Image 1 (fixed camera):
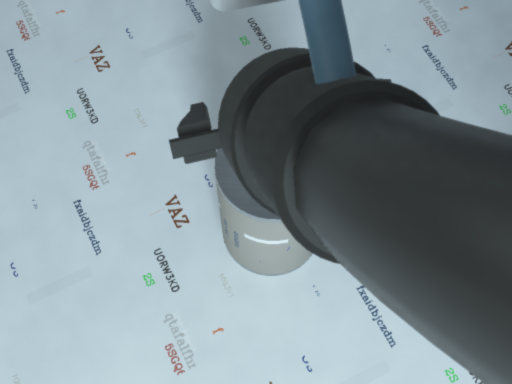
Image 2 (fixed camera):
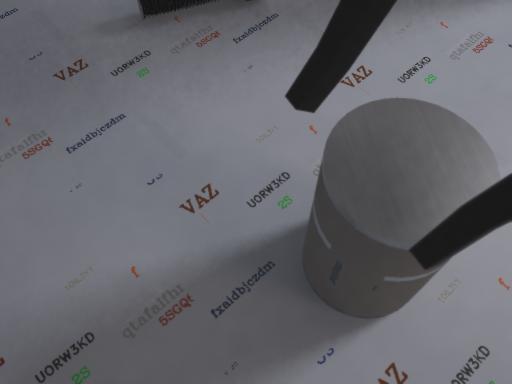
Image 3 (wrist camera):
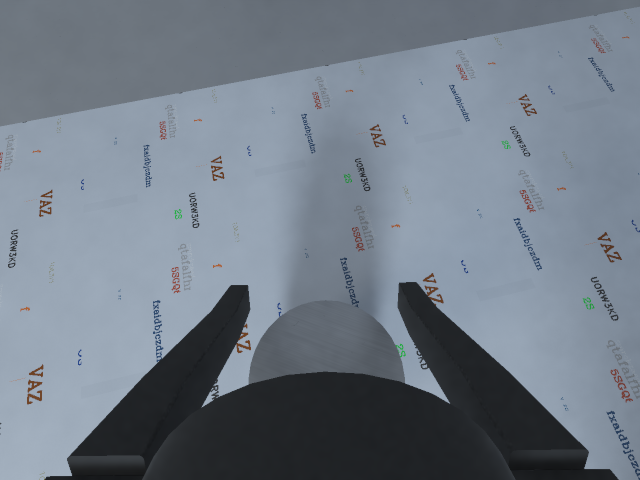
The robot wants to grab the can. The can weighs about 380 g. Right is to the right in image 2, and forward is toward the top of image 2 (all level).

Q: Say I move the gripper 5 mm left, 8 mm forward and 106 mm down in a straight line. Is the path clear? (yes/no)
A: no
